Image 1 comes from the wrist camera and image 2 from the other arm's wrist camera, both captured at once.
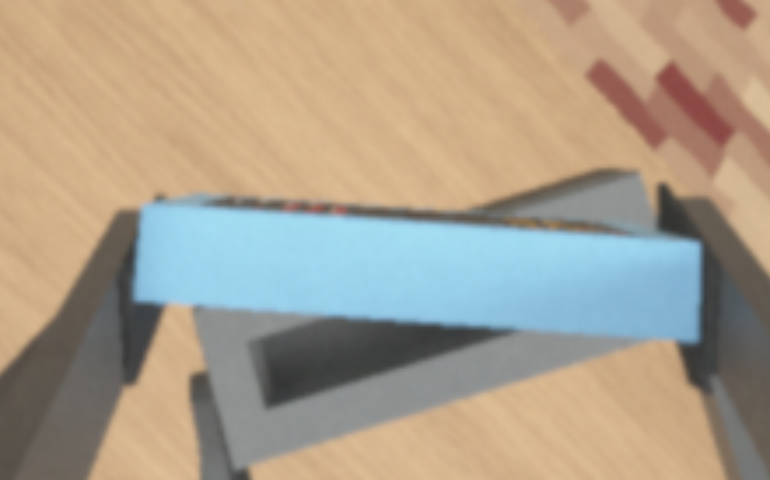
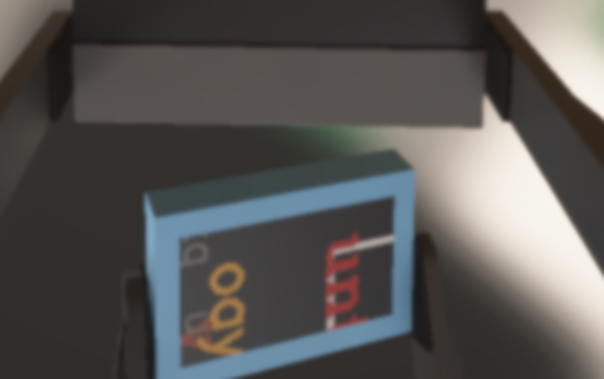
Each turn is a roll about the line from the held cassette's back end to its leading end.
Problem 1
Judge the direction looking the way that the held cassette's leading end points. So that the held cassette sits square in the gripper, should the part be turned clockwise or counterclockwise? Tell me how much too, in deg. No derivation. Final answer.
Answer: Counterclockwise, 5.1 deg
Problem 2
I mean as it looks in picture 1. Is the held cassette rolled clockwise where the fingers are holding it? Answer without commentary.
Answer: Yes
